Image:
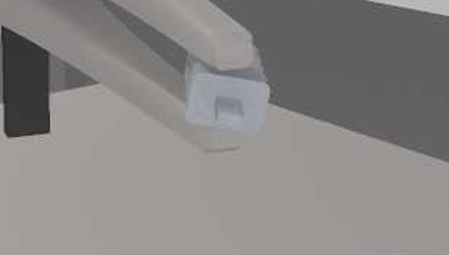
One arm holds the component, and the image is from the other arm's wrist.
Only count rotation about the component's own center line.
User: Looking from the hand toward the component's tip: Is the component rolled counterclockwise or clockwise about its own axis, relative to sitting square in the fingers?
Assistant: counterclockwise
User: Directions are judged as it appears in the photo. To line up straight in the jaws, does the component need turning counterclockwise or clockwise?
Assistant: counterclockwise
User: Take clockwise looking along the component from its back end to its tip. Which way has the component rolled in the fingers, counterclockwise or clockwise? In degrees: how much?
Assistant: counterclockwise, 7°
